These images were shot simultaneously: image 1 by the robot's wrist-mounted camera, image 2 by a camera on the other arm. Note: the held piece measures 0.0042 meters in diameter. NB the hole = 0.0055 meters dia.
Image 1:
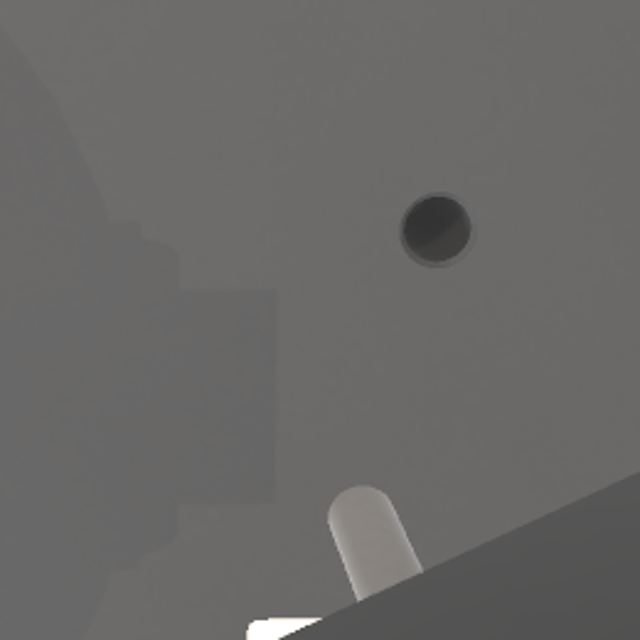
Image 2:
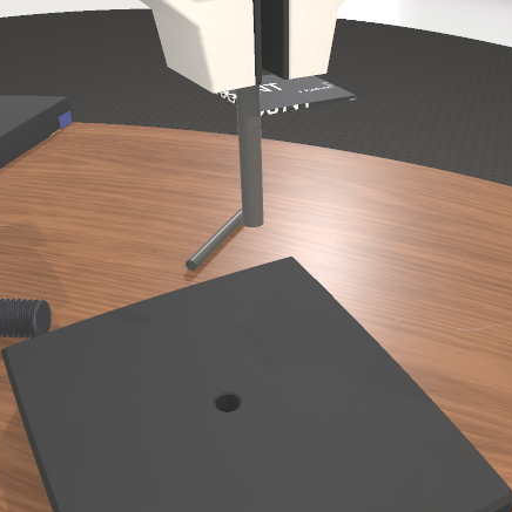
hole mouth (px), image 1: (438,230)
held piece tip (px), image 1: (361,516)
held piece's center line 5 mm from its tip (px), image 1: (375,549)
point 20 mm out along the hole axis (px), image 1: (499,294)
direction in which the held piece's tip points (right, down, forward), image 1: [0.00, -0.24, 0.97]
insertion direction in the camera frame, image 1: [0.00, -0.20, 0.98]
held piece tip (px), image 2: (253,222)
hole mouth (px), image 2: (227,401)
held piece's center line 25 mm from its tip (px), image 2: (248,105)
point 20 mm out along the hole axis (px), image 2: (223,332)
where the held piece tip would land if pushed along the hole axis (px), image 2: (255,356)
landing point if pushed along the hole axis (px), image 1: (283,352)
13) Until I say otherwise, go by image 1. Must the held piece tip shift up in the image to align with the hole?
yes
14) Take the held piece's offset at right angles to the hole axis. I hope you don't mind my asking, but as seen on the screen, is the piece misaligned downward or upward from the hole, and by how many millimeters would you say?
Downward, 10 mm
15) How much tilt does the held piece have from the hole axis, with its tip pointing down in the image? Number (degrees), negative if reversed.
-2
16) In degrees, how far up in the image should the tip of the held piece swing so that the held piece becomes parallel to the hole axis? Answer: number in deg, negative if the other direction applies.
-2
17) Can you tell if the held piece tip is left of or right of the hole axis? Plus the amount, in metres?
left, 0.012 m
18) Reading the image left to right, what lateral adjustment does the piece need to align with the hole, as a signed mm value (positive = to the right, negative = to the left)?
+12 mm
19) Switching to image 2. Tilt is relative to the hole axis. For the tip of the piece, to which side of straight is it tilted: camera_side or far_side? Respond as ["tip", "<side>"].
["tip", "camera_side"]
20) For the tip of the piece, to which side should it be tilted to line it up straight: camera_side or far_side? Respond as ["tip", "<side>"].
["tip", "far_side"]
